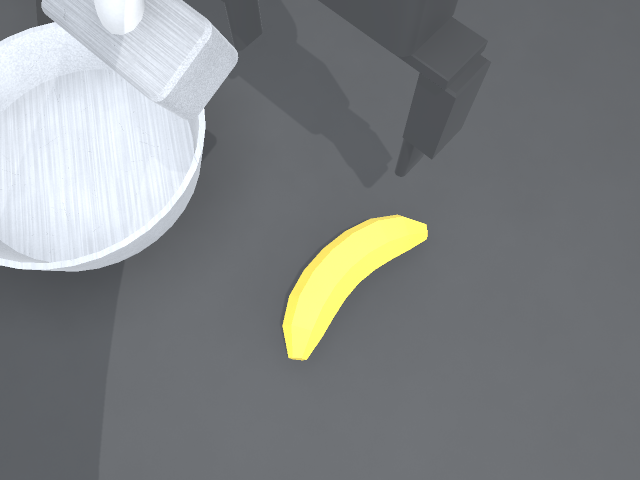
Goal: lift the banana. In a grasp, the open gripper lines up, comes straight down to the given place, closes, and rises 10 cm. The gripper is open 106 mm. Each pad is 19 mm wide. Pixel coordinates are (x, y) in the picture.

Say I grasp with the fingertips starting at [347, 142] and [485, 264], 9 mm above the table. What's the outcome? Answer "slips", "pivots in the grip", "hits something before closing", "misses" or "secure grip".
slips
